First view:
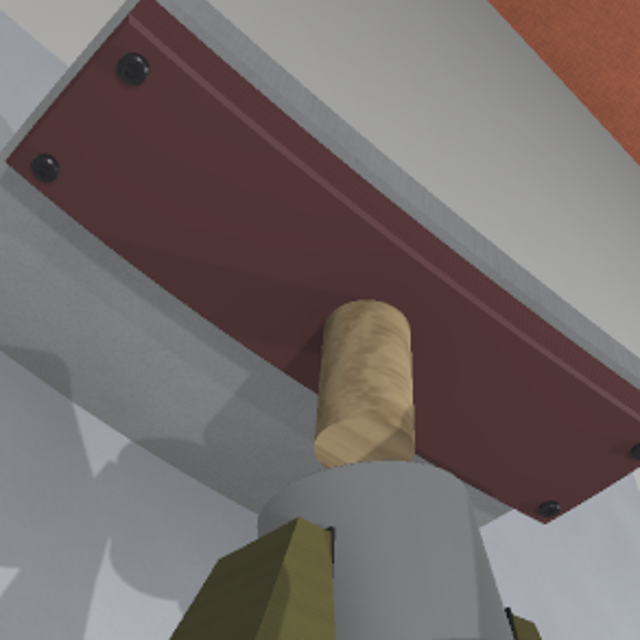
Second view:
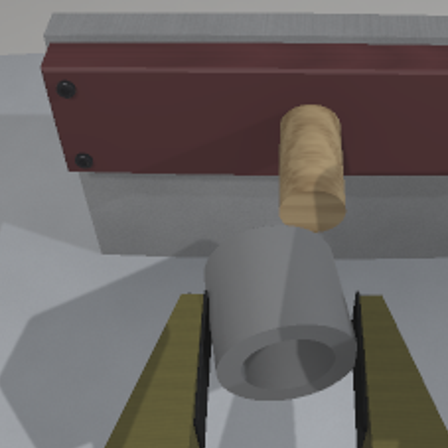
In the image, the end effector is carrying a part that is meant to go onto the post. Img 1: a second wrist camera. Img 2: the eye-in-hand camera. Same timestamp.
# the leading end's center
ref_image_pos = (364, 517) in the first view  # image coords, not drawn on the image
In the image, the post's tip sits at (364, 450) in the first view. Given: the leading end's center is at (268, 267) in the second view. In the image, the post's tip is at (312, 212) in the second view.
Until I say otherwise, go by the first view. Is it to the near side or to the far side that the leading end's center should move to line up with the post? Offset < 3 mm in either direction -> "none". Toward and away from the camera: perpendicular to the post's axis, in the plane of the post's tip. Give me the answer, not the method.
Far side

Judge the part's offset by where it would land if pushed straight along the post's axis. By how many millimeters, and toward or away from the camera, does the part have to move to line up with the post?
12.9 mm away from the camera.

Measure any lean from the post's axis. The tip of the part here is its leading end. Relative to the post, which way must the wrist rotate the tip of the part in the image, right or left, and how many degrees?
Right, 9.7 degrees

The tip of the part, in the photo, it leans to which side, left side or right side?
left

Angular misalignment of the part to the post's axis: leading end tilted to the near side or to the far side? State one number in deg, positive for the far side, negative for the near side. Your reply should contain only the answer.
-3.7

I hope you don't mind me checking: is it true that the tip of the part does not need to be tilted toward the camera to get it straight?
Yes
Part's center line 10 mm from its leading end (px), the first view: (379, 592)
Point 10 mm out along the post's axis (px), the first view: (363, 506)
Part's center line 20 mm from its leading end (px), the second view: (287, 360)
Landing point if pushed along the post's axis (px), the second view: (270, 181)
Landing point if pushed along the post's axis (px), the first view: (366, 388)
